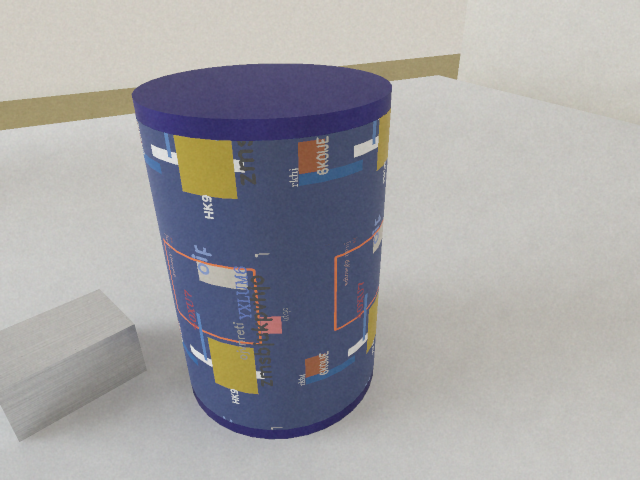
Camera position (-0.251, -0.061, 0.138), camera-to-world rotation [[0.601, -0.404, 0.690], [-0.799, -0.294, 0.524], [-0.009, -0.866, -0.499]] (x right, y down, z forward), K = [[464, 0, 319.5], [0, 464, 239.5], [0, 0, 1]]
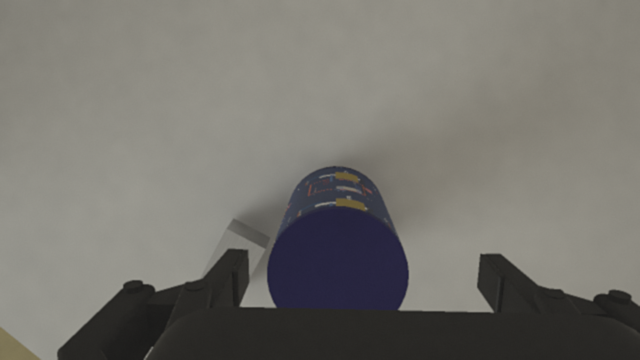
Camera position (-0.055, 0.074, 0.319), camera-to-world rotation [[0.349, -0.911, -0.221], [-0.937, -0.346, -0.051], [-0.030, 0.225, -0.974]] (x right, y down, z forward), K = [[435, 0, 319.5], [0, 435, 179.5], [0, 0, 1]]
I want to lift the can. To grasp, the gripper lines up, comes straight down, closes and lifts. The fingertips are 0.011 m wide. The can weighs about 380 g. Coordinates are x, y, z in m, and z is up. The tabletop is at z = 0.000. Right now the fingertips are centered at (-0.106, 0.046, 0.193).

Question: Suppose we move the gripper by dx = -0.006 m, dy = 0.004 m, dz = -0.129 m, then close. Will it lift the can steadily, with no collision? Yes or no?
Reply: No

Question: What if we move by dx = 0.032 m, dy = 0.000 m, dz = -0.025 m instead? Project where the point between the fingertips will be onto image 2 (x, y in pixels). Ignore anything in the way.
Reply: (391, 159)

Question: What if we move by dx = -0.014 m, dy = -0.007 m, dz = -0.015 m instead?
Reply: (365, 290)

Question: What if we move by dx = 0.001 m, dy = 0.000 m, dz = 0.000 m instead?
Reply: (363, 266)

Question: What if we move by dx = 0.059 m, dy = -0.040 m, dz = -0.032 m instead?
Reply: (521, 125)

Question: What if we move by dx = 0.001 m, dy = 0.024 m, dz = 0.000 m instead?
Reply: (291, 238)

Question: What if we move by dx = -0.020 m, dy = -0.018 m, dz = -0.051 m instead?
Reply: (375, 271)

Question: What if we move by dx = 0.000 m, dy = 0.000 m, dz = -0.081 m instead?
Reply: (351, 198)
